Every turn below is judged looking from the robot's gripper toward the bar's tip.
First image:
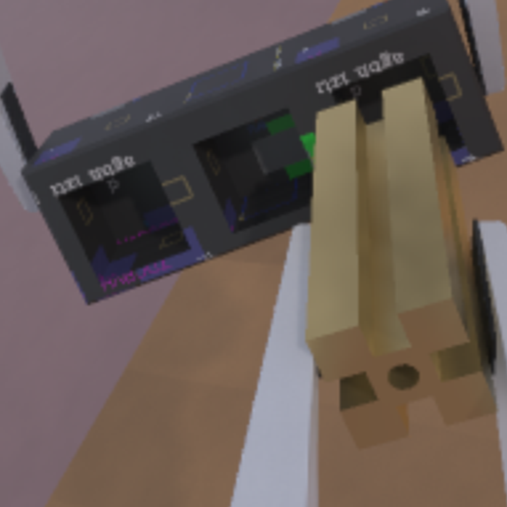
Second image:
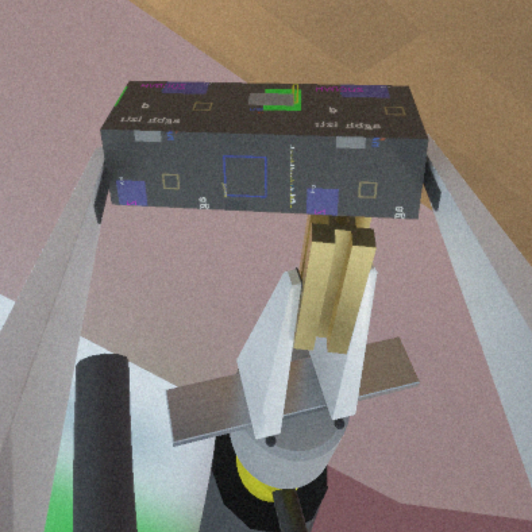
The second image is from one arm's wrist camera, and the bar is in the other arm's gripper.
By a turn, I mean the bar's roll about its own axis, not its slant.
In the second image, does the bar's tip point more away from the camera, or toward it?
toward
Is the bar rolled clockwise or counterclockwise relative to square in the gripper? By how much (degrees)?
counterclockwise, 19°
